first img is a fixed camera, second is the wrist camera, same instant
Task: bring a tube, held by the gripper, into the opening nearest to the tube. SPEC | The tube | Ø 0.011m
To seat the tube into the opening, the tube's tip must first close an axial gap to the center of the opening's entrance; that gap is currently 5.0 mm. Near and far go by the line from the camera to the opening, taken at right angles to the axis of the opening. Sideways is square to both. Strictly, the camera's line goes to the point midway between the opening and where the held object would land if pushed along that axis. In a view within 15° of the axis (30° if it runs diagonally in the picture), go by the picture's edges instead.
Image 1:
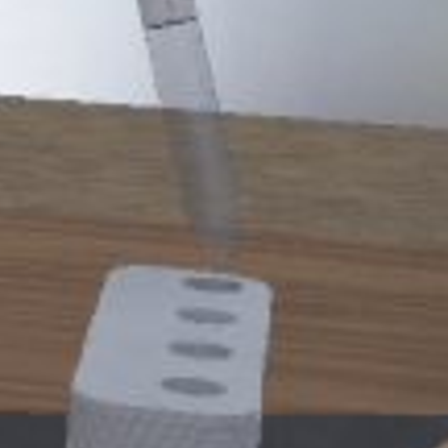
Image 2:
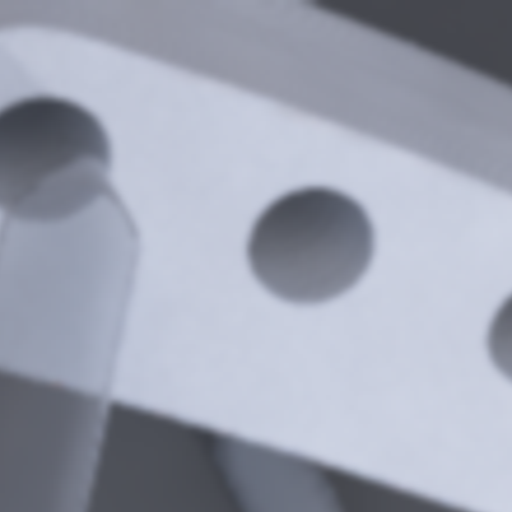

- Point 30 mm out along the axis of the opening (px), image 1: (225, 138)
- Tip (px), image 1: (225, 264)
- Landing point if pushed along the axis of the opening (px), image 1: (223, 288)
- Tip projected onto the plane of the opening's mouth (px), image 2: (76, 146)
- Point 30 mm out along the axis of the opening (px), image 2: (117, 324)
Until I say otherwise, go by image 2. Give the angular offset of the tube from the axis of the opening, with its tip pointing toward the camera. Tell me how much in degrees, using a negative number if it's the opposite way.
+4
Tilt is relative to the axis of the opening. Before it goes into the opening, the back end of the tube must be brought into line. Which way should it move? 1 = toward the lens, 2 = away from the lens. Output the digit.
1
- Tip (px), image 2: (88, 169)
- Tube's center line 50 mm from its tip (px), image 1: (169, 19)
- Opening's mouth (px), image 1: (213, 285)
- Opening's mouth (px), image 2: (43, 160)
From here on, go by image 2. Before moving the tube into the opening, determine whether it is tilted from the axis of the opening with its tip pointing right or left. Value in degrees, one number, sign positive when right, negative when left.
+22
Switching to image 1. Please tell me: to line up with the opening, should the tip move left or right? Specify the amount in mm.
Left, 2.0 mm
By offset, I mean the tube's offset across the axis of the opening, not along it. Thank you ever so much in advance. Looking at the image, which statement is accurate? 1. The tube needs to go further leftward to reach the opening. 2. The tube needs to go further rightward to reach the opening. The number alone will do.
1
